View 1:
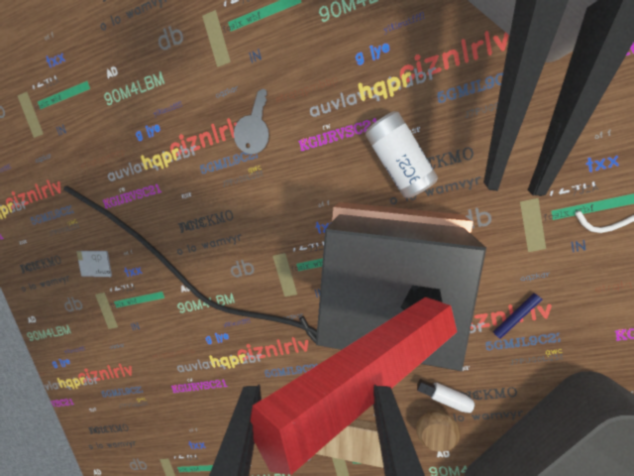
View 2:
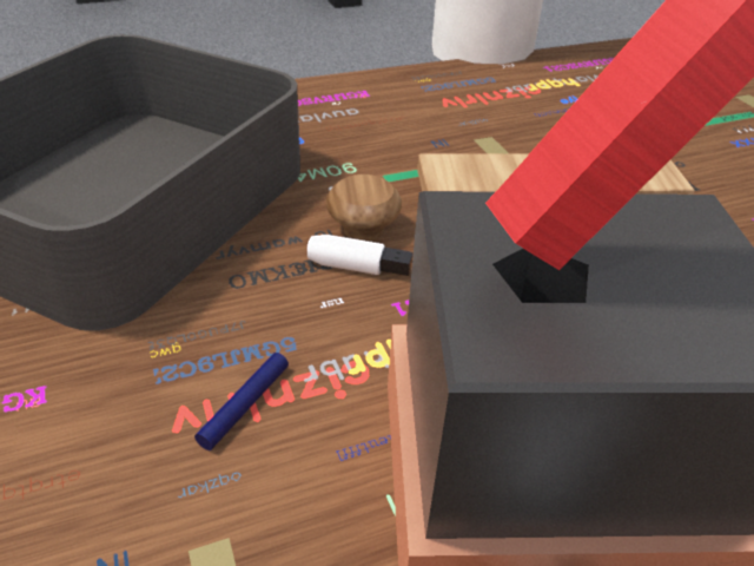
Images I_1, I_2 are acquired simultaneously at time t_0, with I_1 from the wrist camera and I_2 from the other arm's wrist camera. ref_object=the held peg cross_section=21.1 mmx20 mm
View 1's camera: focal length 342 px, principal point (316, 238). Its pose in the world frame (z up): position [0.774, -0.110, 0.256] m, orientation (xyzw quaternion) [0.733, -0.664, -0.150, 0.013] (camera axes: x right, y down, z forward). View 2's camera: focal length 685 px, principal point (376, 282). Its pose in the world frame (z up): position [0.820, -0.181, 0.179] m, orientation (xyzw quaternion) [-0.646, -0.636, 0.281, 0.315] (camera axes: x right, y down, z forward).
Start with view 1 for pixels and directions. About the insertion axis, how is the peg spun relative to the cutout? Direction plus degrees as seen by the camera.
CCW 4°
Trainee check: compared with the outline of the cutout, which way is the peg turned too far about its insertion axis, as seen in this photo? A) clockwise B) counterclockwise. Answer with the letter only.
B
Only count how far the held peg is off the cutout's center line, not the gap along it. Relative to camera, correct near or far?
Near
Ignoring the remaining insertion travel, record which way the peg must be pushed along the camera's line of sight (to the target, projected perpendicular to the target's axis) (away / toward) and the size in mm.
Toward, 4 mm
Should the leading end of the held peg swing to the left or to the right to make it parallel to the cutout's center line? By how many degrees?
34° left
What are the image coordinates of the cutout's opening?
(423, 304)
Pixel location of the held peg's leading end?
(436, 317)
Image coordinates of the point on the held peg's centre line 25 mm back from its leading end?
(409, 338)
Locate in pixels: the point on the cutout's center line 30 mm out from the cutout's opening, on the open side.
(429, 331)
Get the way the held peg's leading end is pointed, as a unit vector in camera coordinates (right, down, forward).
[0.72, -0.20, 0.66]
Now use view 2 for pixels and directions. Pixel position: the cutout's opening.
(544, 274)
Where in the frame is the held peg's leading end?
(524, 233)
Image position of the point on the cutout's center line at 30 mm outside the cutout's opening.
(573, 156)
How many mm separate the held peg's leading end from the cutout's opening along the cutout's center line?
10 mm
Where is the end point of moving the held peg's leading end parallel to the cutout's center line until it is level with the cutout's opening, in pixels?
(517, 268)
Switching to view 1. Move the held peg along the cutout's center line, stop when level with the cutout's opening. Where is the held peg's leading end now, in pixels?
(434, 309)
